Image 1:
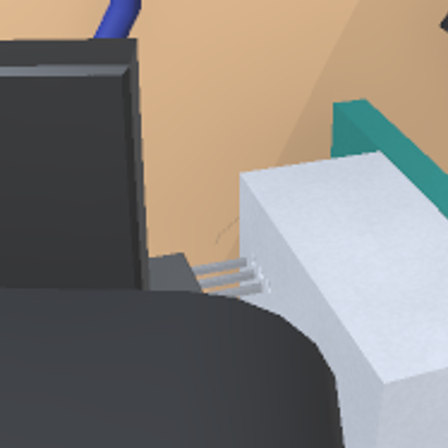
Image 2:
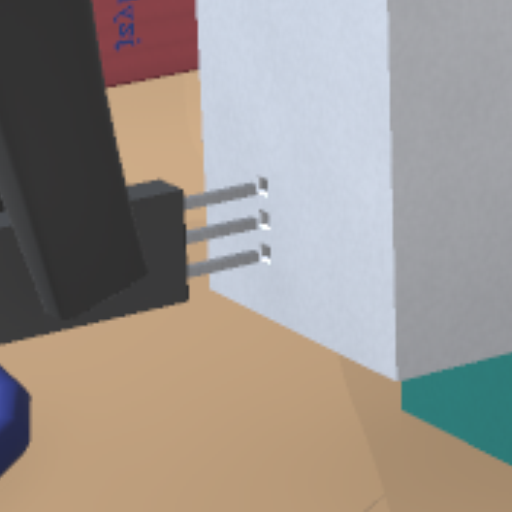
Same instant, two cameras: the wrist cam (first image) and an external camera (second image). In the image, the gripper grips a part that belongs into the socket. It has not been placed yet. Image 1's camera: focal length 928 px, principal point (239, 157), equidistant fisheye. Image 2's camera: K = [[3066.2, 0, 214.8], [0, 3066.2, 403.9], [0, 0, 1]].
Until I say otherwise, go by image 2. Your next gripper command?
It's lined up and straight, so push it straight in.
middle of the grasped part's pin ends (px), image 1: (253, 274)
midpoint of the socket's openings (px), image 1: (261, 273)
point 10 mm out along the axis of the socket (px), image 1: (196, 284)
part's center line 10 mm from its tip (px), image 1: (188, 286)
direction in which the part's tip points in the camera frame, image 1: [0.95, -0.14, 0.28]
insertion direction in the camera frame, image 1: [0.95, -0.14, 0.28]
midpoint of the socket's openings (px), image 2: (264, 219)
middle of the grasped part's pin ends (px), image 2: (255, 222)
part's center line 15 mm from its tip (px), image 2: (123, 251)
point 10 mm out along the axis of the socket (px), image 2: (177, 238)
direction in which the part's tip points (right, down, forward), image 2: [0.86, -0.22, 0.47]
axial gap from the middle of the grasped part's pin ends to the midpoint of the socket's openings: 1.1 mm
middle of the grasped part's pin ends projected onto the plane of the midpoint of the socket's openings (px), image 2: (264, 220)
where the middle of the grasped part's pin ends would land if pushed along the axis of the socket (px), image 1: (260, 273)

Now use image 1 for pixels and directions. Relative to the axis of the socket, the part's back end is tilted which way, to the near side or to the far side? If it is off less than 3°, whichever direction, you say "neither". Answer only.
neither

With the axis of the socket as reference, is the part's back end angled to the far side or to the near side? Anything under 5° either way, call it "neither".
neither
